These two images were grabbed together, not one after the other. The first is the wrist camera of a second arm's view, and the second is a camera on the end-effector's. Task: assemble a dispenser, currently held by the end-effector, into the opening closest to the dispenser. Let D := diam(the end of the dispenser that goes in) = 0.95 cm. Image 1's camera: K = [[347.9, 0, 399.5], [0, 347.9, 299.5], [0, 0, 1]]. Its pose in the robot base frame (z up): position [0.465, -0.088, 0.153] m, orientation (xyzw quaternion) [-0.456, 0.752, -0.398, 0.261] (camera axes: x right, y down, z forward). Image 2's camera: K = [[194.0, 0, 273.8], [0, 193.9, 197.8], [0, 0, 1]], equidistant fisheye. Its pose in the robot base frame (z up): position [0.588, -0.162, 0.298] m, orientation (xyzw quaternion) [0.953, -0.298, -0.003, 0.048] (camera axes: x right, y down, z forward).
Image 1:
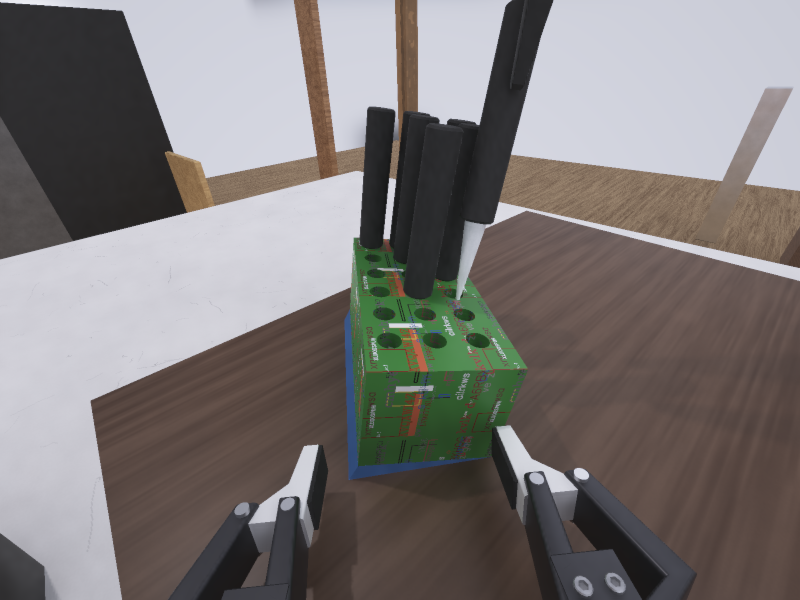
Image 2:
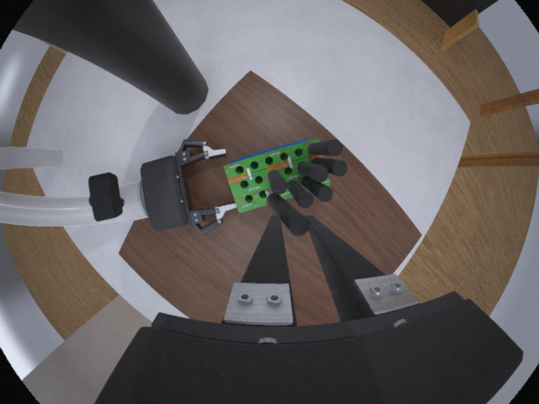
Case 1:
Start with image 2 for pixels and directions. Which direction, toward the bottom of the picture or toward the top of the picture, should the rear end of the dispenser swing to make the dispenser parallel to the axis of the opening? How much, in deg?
up, 1 degree
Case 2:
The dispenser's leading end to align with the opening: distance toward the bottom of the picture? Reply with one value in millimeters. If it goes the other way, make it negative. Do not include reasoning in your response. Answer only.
4.3
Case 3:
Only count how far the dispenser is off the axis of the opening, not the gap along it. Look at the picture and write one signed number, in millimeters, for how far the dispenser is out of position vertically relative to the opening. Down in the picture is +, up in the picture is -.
-4.3 mm
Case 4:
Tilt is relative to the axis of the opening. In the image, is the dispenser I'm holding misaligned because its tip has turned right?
No
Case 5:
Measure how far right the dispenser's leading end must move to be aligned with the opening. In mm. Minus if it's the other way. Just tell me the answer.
-3.4
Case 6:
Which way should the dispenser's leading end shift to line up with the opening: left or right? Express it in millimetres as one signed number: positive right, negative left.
-3.4
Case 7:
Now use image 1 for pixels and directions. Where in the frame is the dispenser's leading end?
(457, 299)
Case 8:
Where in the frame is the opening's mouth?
(464, 314)
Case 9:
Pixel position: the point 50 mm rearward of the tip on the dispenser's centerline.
(483, 188)
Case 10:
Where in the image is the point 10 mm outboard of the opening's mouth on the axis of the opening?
(469, 296)
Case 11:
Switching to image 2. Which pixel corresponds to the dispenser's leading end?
(266, 191)
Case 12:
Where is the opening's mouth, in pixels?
(263, 194)
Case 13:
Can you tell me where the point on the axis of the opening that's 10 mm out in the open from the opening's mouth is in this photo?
(263, 196)
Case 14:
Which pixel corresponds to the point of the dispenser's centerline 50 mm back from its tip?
(276, 202)
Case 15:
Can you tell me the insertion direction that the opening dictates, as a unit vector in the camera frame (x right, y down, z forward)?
[-0.06, -0.23, 0.97]
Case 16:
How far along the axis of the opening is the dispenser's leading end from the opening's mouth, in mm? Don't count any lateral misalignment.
5.7 mm
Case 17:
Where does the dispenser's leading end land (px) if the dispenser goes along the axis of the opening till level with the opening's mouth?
(266, 190)
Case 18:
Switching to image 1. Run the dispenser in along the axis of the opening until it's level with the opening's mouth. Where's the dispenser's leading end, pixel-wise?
(455, 309)
